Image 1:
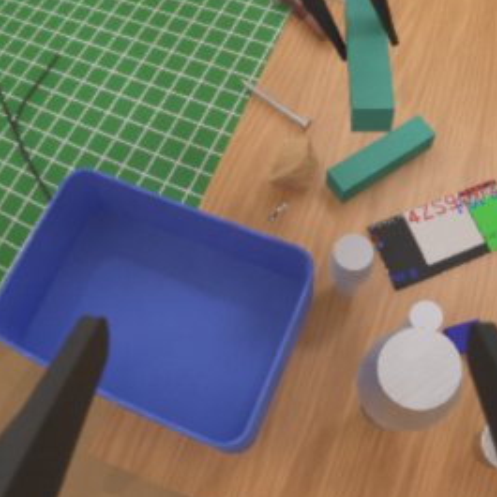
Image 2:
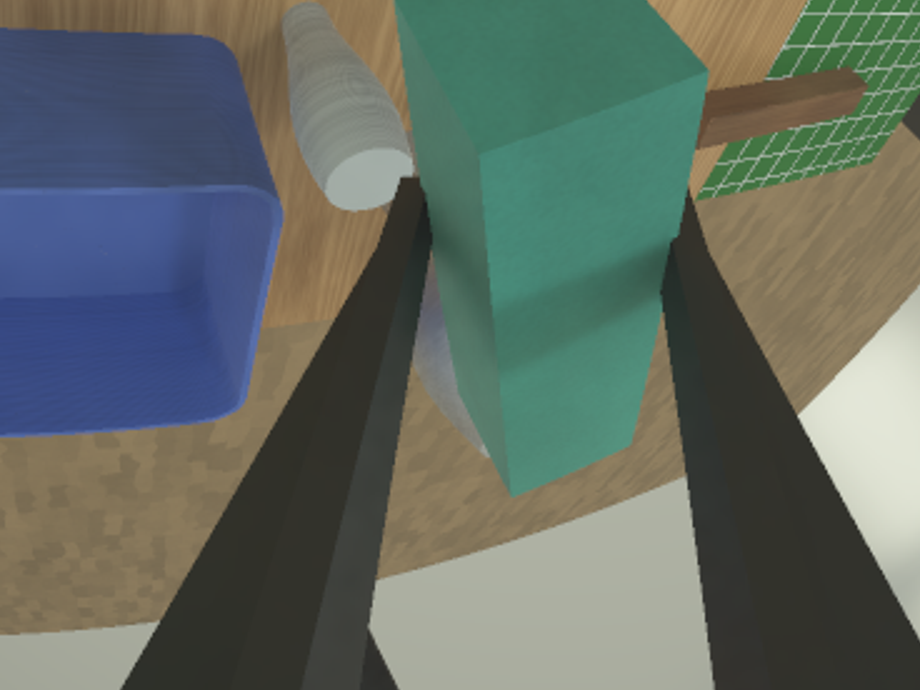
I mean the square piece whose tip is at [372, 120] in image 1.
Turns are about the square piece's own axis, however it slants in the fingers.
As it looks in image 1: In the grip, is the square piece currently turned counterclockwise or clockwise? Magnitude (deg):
26 deg clockwise
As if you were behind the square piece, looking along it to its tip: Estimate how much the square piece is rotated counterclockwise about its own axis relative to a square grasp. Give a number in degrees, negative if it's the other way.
26
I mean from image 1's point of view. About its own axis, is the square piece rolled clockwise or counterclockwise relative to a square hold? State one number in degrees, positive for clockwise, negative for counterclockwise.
26
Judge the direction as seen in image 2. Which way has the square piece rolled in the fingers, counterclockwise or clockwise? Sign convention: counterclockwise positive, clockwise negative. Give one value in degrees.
26
